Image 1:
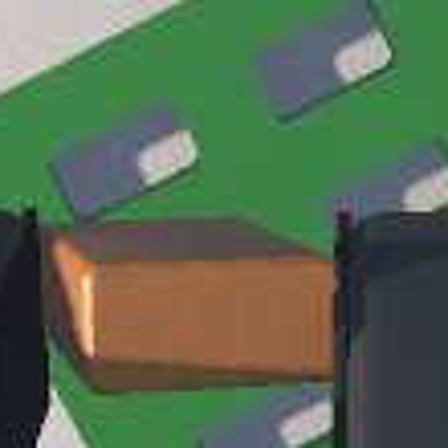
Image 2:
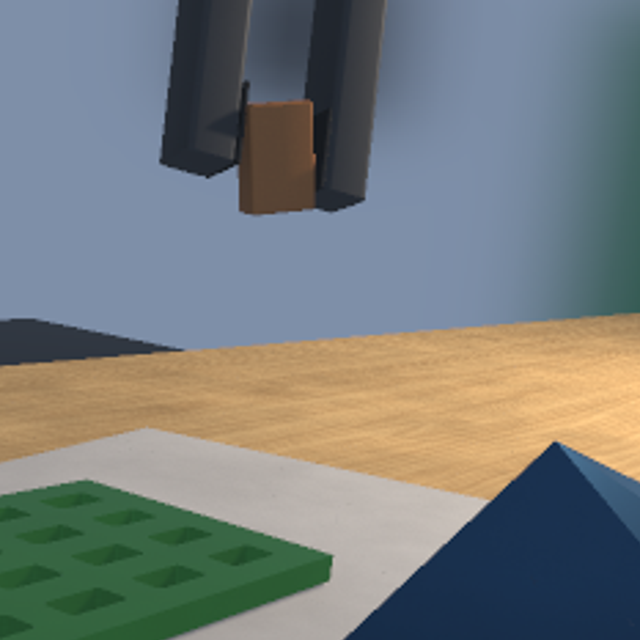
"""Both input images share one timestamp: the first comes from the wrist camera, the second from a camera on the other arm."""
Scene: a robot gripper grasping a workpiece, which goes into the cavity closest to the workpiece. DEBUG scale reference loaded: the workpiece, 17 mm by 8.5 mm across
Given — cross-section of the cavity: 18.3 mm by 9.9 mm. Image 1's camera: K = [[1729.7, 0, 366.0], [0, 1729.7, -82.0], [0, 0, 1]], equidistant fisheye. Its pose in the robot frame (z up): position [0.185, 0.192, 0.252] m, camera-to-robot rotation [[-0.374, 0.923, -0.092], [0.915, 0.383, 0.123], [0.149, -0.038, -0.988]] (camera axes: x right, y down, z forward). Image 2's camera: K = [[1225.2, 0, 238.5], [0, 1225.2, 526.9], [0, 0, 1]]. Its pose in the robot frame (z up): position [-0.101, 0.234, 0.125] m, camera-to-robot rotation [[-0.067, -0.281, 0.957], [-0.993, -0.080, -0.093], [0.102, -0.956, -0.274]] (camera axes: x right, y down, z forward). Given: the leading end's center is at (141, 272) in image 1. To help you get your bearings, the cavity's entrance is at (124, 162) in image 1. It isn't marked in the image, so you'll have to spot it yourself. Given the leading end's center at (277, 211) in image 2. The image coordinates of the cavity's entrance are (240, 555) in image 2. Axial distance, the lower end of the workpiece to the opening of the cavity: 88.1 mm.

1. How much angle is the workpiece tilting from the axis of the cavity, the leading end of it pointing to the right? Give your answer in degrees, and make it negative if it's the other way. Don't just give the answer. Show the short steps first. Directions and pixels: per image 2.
Leading end at (277, 211)
20 mm back along its center line: (274, 124)
If it were straight, that would be at (286, 124)
The difference has a component of 11.9 px to the left
At about 4.21 px/mm, that's 11.9 / 4.21 = 2.8 mm
Its rear end leans asin(2.8 / 20) = 8° that way, so its leading end points to the right
Answer: 8
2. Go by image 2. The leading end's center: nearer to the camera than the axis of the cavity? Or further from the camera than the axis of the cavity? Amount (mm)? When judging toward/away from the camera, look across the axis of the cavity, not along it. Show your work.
Leading end at (277, 211), cavity at (240, 555)
Gap along the axis ≈ 88.1 mm
Pushed straight in, it lands at (240, 555)
Its miss has a component of 0.6 px nearer to the camera
Scale that way ≈ 1.13 px/mm
Offset = 0.6 / 1.13 = 0.5 mm
Answer: 0.5 mm nearer
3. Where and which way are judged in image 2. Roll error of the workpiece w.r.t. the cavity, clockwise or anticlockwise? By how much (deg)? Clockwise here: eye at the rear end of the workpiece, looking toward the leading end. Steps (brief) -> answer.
Across its leading end, its midline runs from (247, 214) to (306, 208)
Matched to the cavity, that would run from (257, 215) to (296, 207)
So it's rolled about 27° clockwise
Answer: 27 degrees clockwise
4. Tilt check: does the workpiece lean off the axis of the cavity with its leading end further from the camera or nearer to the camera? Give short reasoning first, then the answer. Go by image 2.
If it were straight, the workpiece would be seen about 89° from end-on
It's seen about 83° from end-on
Its rear end leans 89 - 83 = 6° nearer to the camera, so its leading end points further from the camera
Answer: further
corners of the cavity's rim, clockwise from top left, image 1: (43, 160), (170, 96), (205, 164), (78, 228)
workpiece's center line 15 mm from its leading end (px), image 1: (182, 302)
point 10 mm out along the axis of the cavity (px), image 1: (125, 171)
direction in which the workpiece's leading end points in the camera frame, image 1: [-0.32, 0.06, 0.95]
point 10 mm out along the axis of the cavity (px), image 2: (244, 518)
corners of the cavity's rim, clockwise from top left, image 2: (204, 556), (246, 544), (276, 553), (234, 566)
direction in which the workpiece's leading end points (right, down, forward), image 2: [0.04, 0.93, 0.36]
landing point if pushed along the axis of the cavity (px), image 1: (127, 159)
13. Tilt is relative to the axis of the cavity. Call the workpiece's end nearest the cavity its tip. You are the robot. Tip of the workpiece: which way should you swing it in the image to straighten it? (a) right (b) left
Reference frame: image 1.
a
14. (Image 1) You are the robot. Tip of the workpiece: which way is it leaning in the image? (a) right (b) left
b
